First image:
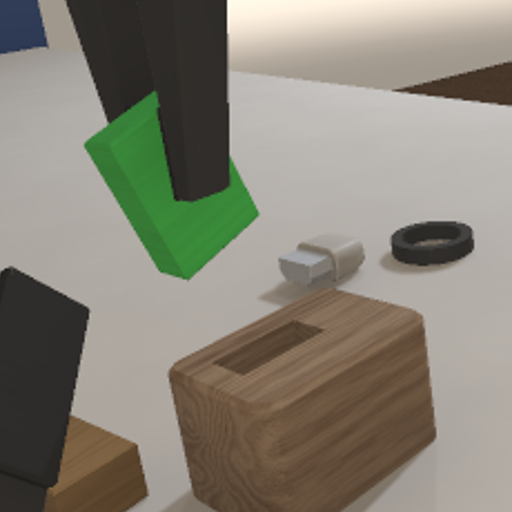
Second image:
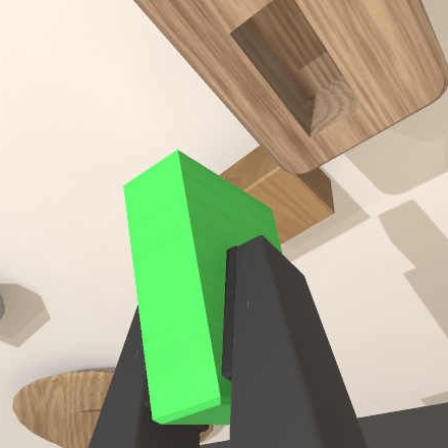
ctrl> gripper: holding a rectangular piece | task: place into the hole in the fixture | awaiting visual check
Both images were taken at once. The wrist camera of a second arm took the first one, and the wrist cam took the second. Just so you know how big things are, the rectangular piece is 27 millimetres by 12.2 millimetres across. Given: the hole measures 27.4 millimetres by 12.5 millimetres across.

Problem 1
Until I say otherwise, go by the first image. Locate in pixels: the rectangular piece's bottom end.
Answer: (211, 245)
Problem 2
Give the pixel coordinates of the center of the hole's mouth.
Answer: (269, 346)
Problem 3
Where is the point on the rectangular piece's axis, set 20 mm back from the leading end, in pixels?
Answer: (176, 182)
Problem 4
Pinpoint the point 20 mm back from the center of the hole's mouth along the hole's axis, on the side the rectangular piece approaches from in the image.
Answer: (256, 271)
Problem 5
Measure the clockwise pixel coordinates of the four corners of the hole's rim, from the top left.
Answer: (211, 362), (292, 319), (325, 330), (243, 375)
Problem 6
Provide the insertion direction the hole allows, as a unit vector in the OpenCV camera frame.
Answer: [0.13, 0.94, 0.30]
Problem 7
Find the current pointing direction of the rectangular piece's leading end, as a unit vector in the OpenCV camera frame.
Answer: [0.36, 0.79, 0.49]
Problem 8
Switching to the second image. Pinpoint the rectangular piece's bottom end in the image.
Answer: (203, 194)
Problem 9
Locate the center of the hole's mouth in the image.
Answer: (300, 72)
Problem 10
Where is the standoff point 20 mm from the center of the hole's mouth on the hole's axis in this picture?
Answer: (306, 136)
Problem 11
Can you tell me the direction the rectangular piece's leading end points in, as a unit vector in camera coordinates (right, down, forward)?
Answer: [-0.19, -0.92, 0.35]
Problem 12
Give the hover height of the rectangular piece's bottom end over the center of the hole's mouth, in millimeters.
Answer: 23
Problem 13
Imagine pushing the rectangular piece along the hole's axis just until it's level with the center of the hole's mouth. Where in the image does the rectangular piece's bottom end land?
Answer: (209, 120)
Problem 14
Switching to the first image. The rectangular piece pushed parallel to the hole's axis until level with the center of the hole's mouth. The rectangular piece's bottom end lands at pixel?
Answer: (226, 324)
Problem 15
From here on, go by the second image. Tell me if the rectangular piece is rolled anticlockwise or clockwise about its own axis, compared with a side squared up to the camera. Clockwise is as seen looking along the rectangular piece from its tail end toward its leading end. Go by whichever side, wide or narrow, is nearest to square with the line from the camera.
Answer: anticlockwise
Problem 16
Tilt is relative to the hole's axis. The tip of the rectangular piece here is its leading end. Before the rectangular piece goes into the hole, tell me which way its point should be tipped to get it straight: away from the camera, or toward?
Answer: Away
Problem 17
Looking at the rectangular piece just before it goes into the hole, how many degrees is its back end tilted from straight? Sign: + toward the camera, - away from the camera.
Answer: -16°
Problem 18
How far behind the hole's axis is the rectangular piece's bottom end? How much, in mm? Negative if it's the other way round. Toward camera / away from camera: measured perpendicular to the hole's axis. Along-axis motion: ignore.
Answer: 10
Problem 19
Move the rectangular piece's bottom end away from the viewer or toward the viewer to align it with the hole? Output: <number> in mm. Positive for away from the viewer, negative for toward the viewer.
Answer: -10
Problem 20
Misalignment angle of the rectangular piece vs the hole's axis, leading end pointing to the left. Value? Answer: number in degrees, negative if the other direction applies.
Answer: 11
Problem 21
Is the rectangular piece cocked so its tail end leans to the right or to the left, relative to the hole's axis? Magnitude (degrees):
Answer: 11° right
